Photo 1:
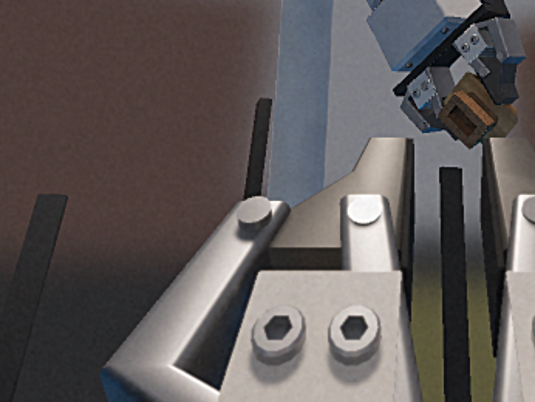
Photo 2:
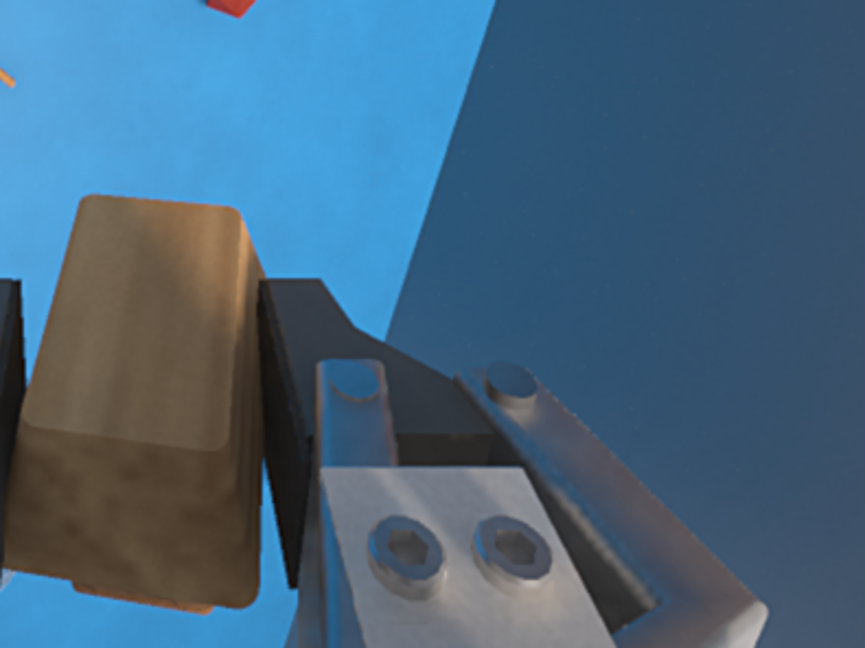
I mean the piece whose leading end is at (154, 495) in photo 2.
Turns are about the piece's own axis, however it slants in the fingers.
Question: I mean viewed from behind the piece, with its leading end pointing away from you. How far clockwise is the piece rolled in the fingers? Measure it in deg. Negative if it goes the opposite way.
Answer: 10
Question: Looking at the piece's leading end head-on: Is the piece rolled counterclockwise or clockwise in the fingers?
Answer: Counterclockwise
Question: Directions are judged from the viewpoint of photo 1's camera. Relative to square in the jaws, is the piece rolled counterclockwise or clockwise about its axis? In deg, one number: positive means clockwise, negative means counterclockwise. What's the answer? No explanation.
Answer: -10
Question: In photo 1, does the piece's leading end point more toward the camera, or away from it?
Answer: Toward
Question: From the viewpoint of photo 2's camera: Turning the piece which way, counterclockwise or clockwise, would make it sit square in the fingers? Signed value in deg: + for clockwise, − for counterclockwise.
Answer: -10
